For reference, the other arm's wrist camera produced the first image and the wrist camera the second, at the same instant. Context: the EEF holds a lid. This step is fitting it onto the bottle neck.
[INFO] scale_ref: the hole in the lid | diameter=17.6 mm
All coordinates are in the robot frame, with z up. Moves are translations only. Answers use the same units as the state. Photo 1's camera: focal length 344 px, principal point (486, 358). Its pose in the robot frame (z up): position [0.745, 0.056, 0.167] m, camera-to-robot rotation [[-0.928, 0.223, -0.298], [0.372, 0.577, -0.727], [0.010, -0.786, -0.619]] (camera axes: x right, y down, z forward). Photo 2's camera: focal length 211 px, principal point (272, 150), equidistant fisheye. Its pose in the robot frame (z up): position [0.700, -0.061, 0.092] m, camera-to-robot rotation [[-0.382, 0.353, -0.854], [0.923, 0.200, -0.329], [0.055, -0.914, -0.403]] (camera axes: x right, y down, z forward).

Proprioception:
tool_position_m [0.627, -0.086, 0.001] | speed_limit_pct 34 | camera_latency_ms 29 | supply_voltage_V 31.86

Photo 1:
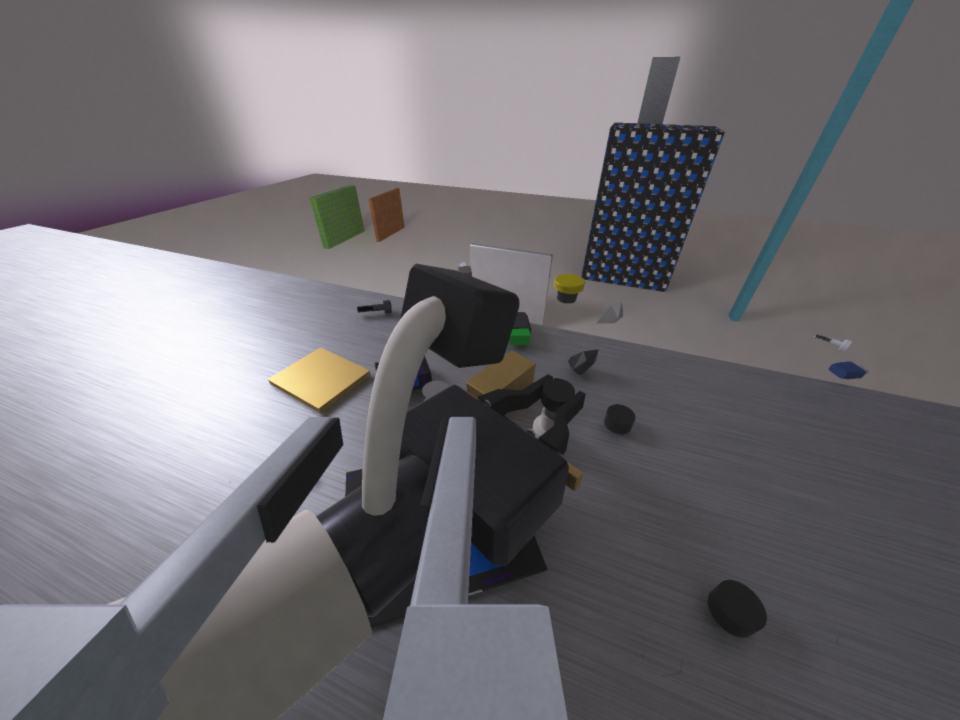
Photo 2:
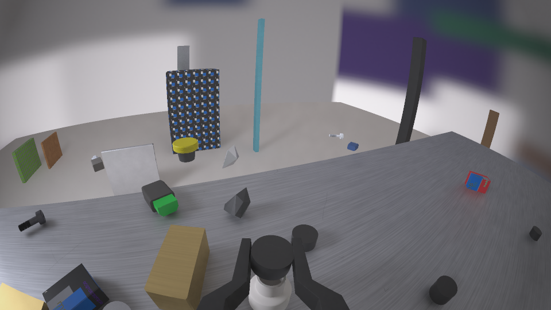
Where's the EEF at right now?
[0.627, -0.086, 0.001]
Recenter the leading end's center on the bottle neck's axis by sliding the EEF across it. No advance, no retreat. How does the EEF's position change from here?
[0.001, 0.002, 0.000]
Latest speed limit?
34%
